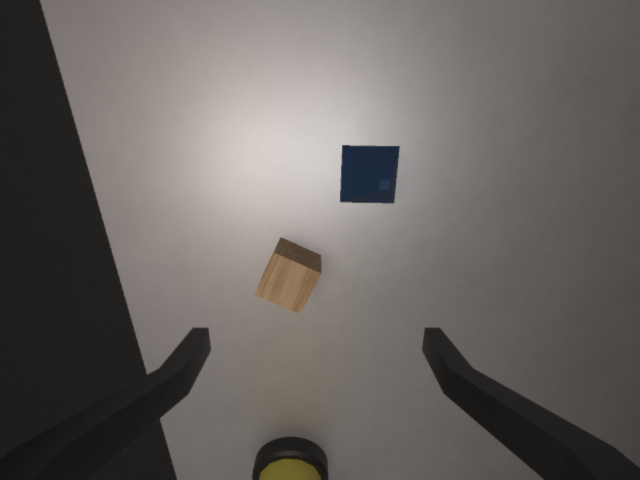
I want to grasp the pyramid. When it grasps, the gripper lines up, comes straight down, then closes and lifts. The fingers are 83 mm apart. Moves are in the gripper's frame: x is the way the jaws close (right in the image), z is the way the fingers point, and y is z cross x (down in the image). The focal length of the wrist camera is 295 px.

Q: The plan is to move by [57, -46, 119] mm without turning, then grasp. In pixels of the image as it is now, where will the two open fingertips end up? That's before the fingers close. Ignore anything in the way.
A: [338, 182] and [452, 182]

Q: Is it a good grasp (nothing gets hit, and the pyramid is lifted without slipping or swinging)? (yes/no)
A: yes
